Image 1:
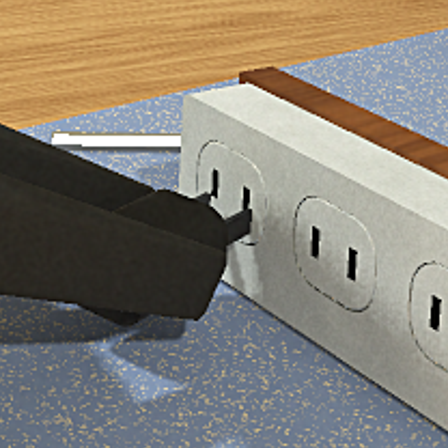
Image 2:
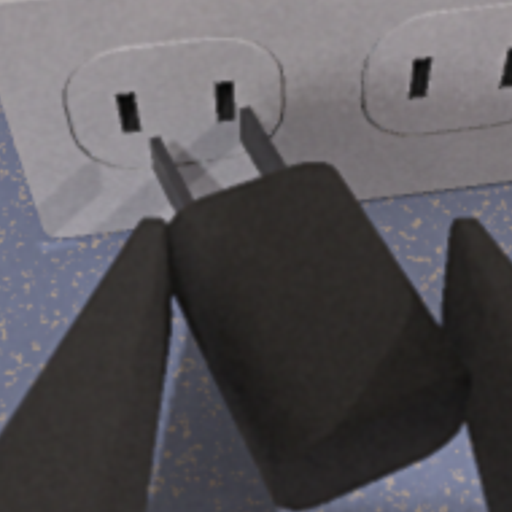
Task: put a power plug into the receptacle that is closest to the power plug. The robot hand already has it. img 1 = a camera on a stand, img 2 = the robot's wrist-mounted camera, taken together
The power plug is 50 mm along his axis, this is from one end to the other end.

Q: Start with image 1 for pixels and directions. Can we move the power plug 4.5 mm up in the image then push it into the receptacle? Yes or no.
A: No. Swing the power plug's back end 8.5° up in the image and 14.0° away from the camera, pivoting on its tip. Then make that move, and guide it straight in.

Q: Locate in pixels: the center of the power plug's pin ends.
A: (229, 212)

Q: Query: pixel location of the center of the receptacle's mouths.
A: (230, 192)

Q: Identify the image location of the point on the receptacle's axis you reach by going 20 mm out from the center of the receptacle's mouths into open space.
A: (165, 208)

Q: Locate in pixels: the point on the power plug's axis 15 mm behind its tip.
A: (192, 230)

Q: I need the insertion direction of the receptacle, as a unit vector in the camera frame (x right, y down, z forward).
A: [0.84, -0.08, 0.53]

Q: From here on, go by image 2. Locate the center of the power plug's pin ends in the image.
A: (199, 136)

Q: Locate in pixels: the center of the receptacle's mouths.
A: (177, 107)

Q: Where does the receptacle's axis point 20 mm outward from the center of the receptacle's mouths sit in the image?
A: (192, 226)

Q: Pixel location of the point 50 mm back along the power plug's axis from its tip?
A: (378, 451)

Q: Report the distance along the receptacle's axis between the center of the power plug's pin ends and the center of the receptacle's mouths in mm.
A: 2.1 mm

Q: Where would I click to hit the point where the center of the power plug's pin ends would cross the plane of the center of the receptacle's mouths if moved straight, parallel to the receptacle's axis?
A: (198, 125)

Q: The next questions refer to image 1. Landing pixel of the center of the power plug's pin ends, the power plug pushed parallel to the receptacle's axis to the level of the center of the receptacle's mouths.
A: (235, 210)
